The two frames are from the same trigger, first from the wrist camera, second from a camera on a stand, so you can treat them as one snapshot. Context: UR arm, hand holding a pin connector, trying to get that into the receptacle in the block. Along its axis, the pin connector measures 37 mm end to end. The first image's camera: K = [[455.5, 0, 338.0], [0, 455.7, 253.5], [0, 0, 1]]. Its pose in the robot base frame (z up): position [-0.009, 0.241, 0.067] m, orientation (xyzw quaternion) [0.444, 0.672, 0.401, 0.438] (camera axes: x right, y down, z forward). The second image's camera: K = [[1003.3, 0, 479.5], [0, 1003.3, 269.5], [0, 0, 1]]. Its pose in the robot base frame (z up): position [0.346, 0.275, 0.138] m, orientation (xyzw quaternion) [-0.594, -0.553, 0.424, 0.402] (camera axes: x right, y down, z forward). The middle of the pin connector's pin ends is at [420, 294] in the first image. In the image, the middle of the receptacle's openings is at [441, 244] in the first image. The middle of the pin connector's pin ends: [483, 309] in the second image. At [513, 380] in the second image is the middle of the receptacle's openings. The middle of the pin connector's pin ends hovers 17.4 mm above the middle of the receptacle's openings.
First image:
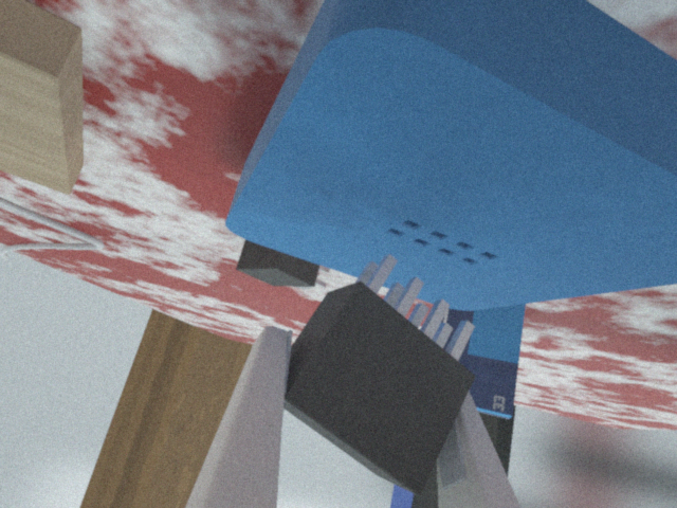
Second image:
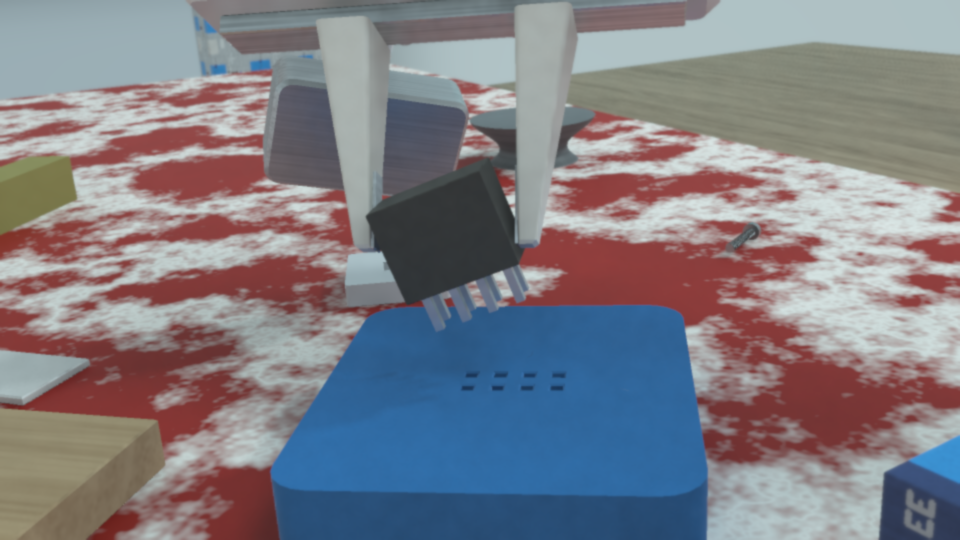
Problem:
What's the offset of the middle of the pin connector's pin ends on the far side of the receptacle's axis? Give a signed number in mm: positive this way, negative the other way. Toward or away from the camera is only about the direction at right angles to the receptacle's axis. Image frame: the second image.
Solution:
9.5
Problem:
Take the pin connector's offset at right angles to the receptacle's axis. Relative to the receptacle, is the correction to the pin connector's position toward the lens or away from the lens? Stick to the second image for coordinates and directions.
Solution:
Toward the lens
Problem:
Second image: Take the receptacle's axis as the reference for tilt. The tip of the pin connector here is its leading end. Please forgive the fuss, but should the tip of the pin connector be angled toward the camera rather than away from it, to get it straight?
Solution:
No
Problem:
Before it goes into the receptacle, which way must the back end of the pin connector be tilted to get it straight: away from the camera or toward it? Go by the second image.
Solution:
The back end must be tilted 4° toward the camera.
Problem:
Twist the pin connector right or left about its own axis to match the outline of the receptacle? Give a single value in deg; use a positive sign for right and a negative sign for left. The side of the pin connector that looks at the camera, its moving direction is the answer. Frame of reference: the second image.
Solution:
1
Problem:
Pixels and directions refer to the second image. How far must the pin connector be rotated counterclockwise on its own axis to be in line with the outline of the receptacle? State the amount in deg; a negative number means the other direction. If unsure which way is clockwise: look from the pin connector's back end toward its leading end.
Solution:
1
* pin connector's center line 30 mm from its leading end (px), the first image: [354, 409]
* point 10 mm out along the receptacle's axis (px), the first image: [435, 280]
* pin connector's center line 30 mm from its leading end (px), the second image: [438, 210]
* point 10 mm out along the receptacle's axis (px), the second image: [511, 346]
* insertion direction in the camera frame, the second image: [0.06, 0.95, 0.32]
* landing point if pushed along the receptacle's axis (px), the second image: [486, 367]
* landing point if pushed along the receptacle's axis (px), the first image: [433, 225]
